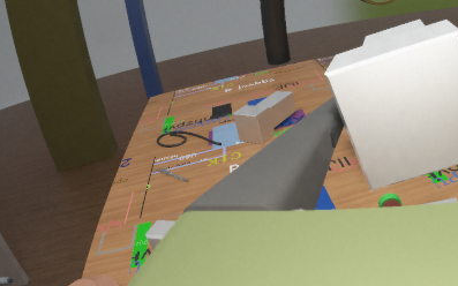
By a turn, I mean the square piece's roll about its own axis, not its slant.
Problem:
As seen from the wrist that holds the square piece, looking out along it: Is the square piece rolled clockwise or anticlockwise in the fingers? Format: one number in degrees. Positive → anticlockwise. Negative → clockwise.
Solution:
12

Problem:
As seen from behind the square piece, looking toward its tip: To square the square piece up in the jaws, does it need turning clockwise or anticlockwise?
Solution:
Clockwise

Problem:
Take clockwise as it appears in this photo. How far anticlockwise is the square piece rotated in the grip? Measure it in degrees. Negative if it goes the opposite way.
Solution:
12

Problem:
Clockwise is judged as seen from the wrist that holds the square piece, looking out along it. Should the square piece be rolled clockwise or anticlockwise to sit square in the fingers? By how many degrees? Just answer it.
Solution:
12° clockwise
